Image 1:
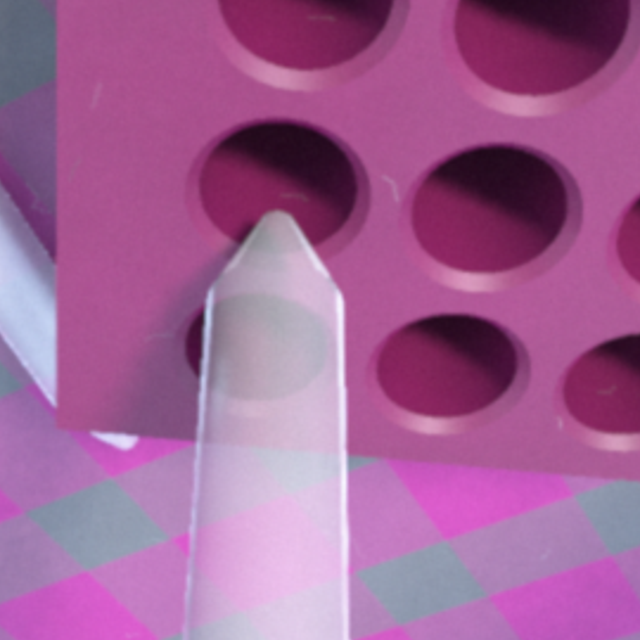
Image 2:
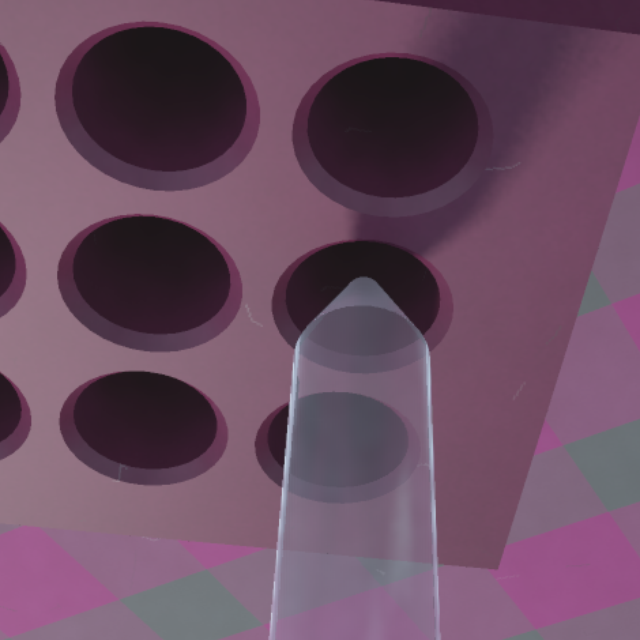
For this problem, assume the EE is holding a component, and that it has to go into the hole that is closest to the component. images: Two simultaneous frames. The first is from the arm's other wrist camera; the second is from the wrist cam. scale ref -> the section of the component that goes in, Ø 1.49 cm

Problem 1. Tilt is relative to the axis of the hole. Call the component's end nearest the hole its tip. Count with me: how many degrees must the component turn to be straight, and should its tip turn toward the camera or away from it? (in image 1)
7 degrees, away from the camera.
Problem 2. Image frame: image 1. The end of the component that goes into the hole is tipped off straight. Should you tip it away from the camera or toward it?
away
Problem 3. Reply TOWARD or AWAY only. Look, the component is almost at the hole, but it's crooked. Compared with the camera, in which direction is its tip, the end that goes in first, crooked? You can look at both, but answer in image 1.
TOWARD
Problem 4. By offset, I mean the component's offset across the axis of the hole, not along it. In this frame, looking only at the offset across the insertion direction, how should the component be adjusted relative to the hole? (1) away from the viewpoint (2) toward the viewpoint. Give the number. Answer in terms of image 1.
2
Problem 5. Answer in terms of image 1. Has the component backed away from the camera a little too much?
Yes
